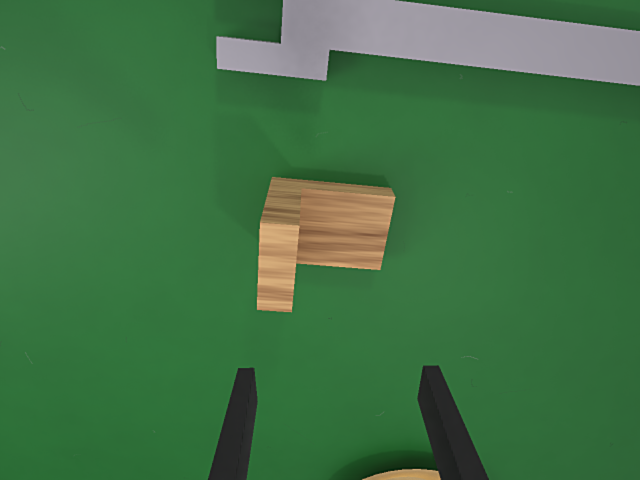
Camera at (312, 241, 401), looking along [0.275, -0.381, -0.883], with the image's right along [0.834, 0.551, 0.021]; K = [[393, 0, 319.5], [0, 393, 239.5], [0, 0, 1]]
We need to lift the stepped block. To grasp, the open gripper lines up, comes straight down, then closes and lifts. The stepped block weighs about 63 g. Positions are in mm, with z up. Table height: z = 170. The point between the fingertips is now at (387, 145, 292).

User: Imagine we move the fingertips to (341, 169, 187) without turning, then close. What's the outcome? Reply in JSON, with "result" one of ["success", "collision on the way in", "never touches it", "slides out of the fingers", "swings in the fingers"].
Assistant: {"result": "success"}

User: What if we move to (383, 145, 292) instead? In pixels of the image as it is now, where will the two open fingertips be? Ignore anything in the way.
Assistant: (246, 381) and (411, 378)

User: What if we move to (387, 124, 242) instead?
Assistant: (247, 333) and (369, 332)
